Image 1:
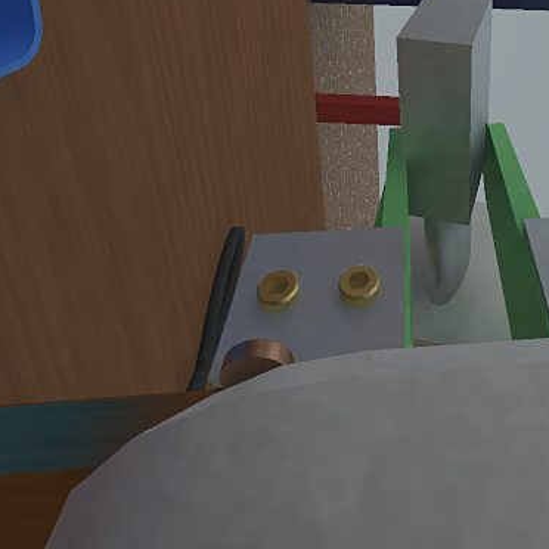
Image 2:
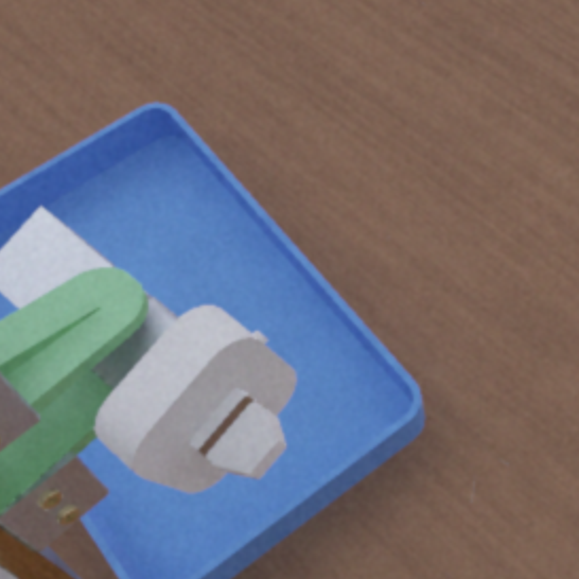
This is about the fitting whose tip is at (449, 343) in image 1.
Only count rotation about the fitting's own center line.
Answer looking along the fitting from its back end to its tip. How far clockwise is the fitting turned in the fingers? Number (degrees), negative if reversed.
17.6

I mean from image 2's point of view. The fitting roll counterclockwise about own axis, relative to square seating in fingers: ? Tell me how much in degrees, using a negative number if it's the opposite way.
17.6

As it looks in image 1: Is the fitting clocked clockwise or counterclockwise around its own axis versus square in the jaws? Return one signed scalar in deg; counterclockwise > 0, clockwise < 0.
-17.6

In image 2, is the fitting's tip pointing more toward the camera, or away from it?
Toward

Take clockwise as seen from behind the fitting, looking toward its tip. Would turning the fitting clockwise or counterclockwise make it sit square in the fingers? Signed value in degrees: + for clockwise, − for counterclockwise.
-17.6
